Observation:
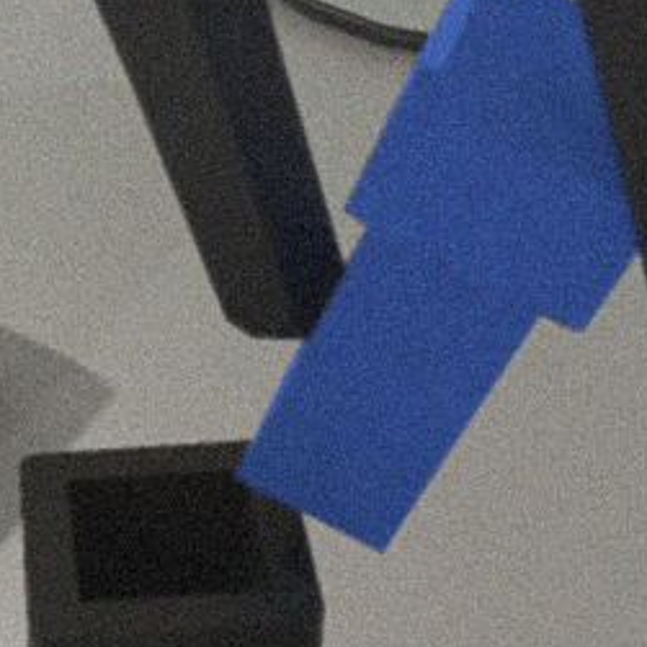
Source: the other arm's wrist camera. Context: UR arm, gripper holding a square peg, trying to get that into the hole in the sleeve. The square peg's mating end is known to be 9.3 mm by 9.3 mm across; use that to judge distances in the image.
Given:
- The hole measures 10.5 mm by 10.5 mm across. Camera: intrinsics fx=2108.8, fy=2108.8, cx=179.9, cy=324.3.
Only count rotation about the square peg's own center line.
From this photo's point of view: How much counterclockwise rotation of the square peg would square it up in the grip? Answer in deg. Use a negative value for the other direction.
-17
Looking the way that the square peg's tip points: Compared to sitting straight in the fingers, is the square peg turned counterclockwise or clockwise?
counterclockwise
